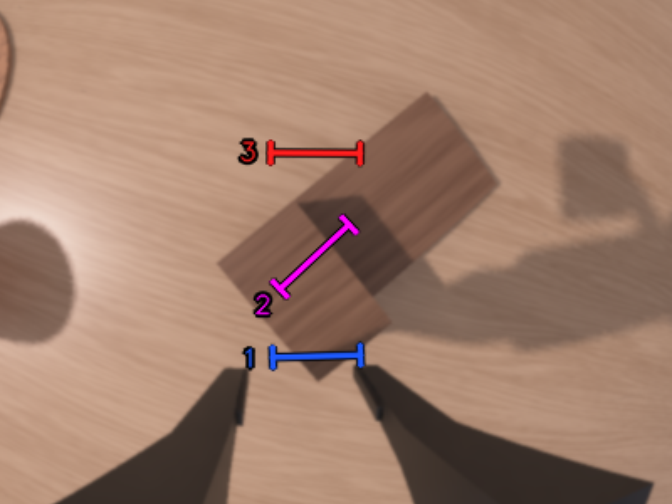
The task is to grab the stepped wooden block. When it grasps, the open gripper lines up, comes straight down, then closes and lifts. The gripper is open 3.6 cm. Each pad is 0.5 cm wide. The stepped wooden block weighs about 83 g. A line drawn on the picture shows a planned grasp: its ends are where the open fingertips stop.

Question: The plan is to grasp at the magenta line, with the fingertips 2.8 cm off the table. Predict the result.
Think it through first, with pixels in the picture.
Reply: Open fingertips: (279, 288) and (348, 224)
Way in: a finger hits the stepped wooden block at (284, 304).
Answer: A finger hits the stepped wooden block on the way in.
